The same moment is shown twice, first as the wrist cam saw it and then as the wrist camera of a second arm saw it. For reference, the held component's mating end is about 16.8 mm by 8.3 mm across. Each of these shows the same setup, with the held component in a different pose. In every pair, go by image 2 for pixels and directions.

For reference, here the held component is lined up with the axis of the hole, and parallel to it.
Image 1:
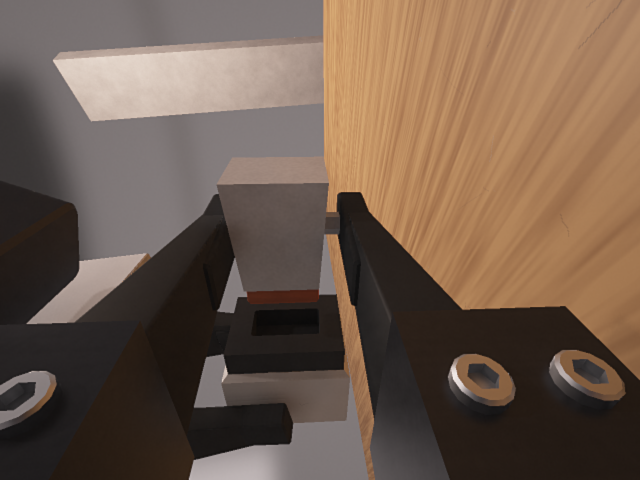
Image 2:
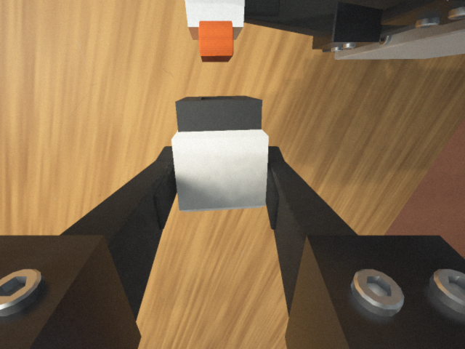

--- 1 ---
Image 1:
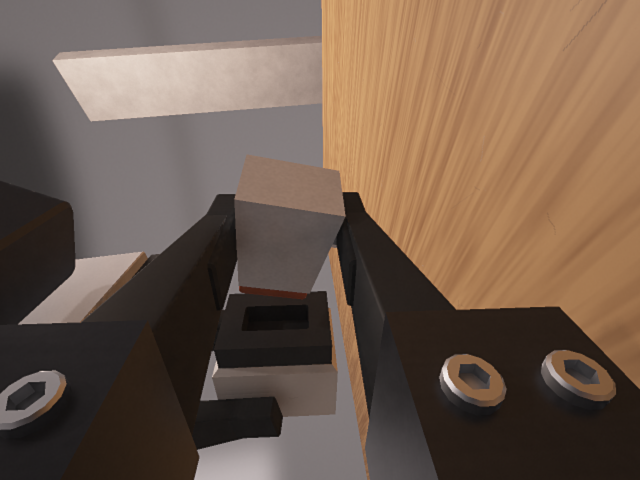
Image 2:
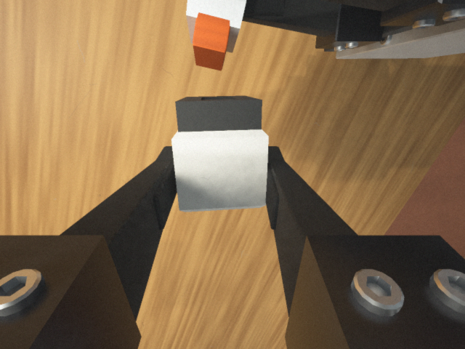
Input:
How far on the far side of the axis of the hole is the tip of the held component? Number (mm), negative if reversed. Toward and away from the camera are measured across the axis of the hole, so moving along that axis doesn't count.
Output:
-0.1
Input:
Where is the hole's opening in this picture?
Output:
x=217, y=97
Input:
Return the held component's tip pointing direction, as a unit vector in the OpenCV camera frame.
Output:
[-0.18, 0.97, 0.13]
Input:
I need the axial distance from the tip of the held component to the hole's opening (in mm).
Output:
10.0
